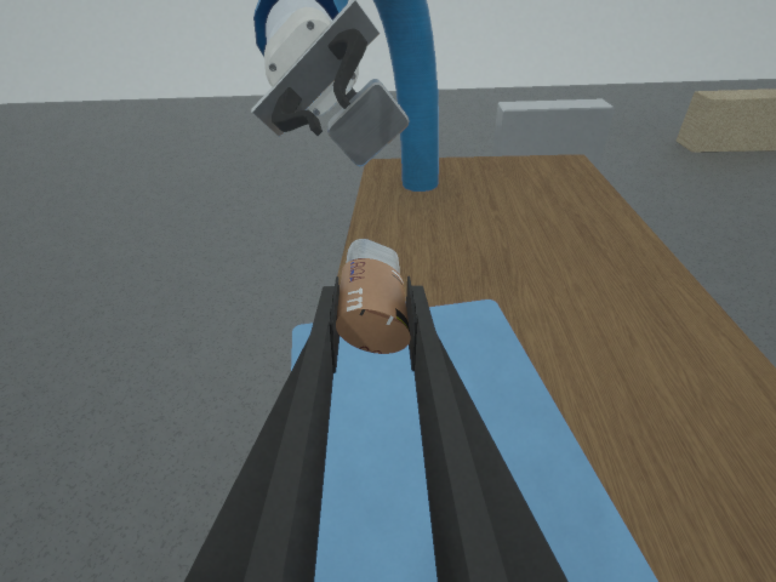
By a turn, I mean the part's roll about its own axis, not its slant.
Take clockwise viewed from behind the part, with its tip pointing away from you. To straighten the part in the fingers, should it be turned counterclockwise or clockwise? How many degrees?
23.6 degrees counterclockwise

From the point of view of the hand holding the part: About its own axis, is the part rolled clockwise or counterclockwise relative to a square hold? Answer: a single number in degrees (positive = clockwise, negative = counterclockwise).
23.6
